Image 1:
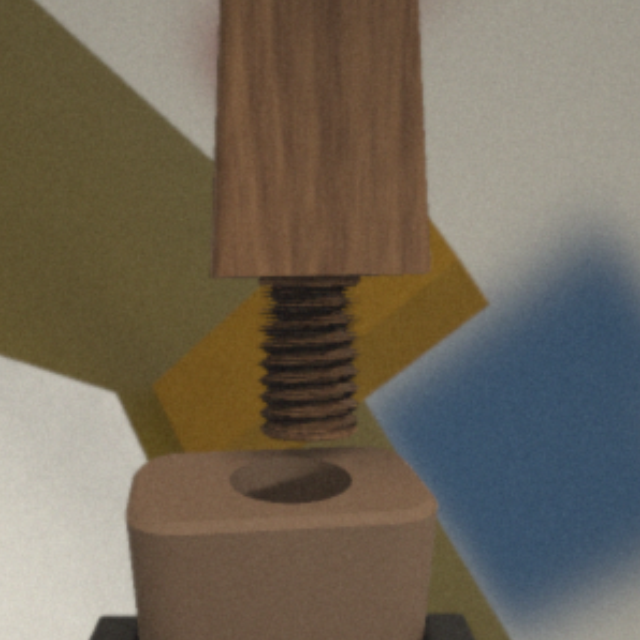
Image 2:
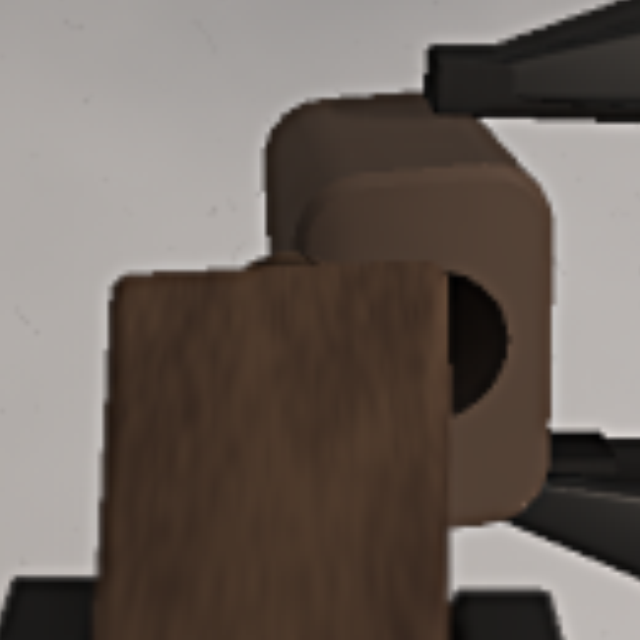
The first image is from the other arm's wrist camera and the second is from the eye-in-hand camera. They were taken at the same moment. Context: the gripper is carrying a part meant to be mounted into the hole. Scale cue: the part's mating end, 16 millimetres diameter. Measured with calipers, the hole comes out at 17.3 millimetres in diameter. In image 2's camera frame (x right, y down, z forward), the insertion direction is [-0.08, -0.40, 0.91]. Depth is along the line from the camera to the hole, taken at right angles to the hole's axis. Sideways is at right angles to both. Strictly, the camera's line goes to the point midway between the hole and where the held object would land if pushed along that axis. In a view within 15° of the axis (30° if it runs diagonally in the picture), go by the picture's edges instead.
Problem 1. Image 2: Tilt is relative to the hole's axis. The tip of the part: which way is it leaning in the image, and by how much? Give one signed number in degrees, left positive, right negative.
-6.3°
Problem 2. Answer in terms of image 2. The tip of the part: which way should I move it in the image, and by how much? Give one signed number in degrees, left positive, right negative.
6.3°
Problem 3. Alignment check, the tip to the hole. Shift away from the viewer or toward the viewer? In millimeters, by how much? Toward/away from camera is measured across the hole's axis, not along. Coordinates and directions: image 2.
9.3 mm away
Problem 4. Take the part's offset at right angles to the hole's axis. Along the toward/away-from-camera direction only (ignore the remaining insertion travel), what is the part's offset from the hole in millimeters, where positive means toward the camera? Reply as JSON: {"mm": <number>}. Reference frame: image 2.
{"mm": 9.3}
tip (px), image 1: (308, 431)
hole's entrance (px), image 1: (290, 478)
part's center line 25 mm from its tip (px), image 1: (308, 265)
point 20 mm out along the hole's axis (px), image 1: (291, 334)
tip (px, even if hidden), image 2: (287, 323)
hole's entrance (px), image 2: (427, 347)
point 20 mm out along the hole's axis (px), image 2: (468, 428)
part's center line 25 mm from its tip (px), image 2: (285, 428)
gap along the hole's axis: 1.8 mm
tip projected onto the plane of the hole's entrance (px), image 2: (285, 317)
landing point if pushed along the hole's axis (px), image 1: (308, 442)
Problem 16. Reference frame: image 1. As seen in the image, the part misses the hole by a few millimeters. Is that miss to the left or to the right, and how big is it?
To the right, 2.7 mm
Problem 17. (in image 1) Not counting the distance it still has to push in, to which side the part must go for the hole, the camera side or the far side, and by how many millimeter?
To the camera side, 15.3 mm.
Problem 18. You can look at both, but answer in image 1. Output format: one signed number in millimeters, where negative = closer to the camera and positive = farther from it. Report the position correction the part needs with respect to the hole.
-15.3
